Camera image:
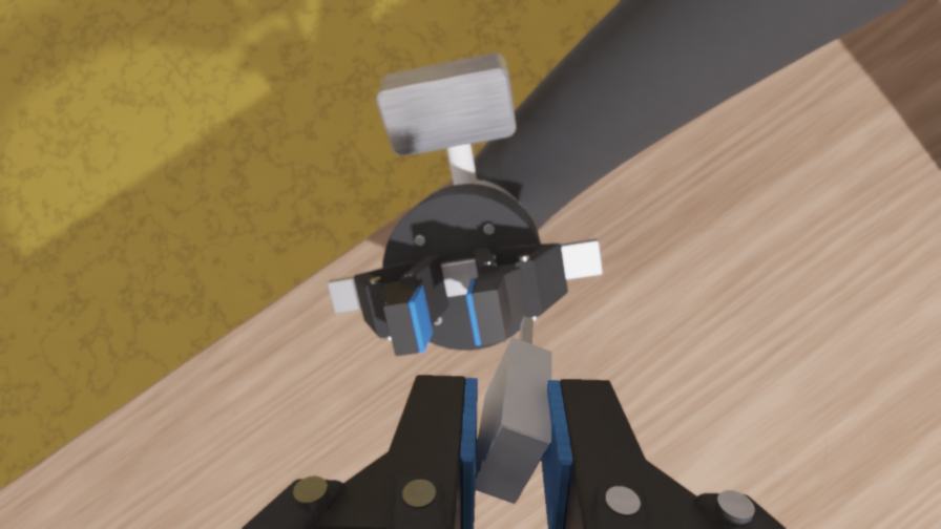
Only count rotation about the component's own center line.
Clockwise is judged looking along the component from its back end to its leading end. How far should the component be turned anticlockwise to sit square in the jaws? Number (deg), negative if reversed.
+18.5
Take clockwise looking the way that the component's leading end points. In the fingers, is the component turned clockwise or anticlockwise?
clockwise
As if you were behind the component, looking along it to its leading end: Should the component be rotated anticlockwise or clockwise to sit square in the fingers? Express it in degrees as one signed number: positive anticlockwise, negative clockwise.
+18.5
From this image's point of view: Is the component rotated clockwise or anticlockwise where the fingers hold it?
clockwise
